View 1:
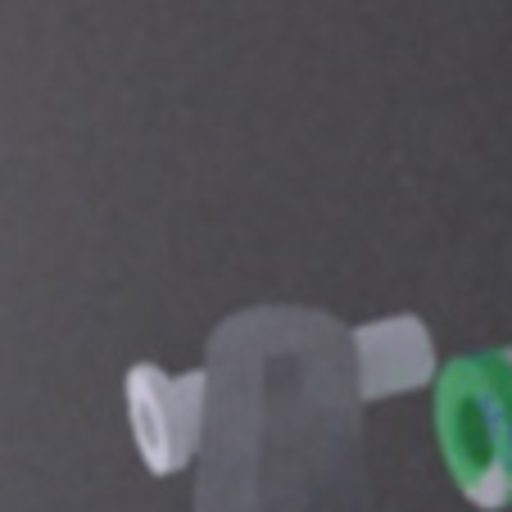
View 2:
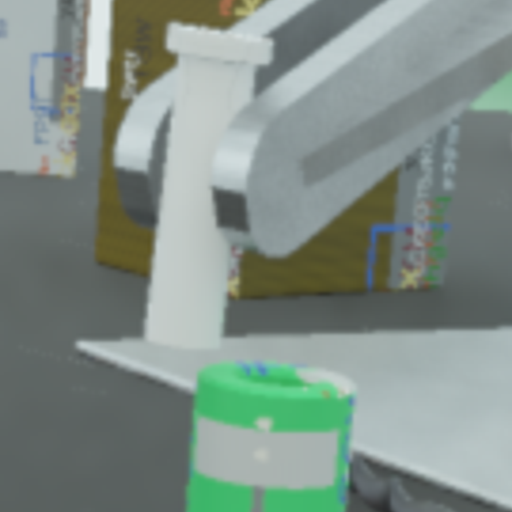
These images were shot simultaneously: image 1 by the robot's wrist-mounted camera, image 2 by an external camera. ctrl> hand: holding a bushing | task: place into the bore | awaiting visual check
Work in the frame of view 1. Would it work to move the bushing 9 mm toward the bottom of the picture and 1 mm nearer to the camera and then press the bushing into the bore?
No. Swing the bushing's tail end 3° toward the top of the picture, pivoting on its tip. Then make that move, and push it straight in.
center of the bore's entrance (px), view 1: (470, 434)
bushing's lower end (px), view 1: (416, 349)
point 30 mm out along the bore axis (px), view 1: (165, 507)
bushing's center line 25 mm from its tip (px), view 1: (168, 418)
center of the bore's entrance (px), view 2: (277, 376)
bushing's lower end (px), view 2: (182, 341)
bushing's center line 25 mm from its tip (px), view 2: (218, 56)
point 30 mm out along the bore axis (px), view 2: (305, 37)
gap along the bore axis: 3 mm
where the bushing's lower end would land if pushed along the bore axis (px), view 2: (179, 373)
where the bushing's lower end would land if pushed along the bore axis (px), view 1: (443, 343)
